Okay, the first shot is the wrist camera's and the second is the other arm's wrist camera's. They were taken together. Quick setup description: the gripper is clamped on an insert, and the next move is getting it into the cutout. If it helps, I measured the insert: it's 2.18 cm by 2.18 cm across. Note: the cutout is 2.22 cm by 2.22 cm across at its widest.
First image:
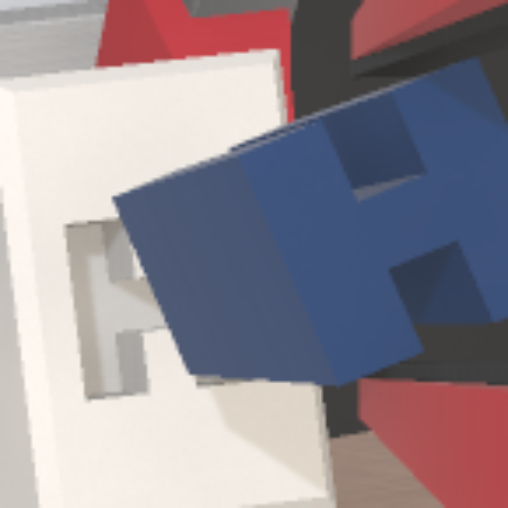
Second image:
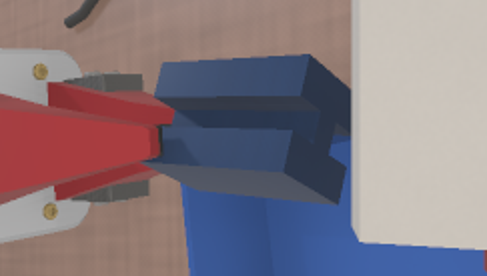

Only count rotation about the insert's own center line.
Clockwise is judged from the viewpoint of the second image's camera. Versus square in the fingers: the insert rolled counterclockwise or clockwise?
clockwise
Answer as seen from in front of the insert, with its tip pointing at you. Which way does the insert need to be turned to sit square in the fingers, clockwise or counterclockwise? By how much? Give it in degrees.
22° counterclockwise
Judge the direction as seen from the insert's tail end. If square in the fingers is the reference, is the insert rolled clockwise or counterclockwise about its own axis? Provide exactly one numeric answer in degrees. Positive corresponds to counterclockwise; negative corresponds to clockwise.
22
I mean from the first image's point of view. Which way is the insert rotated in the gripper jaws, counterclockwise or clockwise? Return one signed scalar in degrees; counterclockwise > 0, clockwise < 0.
22
